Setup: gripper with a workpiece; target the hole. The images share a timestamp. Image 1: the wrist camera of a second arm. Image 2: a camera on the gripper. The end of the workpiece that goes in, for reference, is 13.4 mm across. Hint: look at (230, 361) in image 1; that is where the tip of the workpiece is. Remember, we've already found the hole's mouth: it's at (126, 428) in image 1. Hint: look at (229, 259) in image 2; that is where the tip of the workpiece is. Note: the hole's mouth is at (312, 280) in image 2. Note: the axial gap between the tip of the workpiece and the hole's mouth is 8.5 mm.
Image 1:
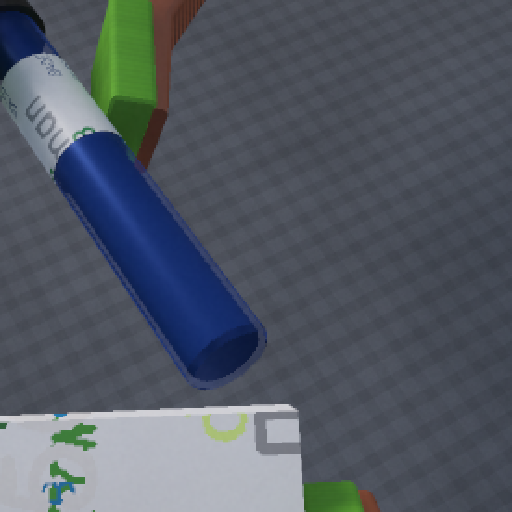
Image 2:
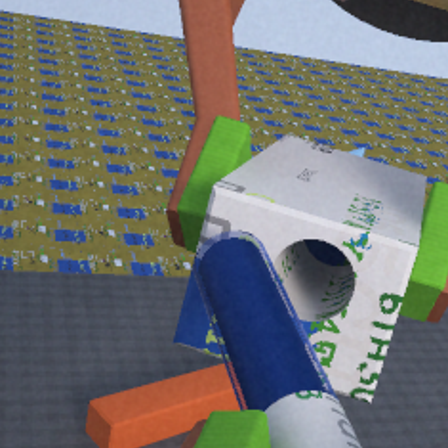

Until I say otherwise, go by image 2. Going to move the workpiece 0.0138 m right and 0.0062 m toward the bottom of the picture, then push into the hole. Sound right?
No. Tilt the workpiece's tail end 25° left and 19° toward the top of the picture, pivoting on its tip. Then make that move, and slide it straight in.
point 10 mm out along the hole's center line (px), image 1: (126, 360)
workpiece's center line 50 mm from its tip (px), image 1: (75, 141)
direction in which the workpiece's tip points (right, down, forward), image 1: [0.51, 0.71, -0.49]
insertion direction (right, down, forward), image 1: [0.03, 0.94, -0.35]
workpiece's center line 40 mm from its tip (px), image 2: (290, 409)
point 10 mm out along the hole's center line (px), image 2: (304, 296)
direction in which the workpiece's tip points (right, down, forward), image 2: [-0.37, -0.48, 0.80]
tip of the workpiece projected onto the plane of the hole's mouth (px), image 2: (239, 248)
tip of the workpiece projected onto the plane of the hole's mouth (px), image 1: (233, 421)
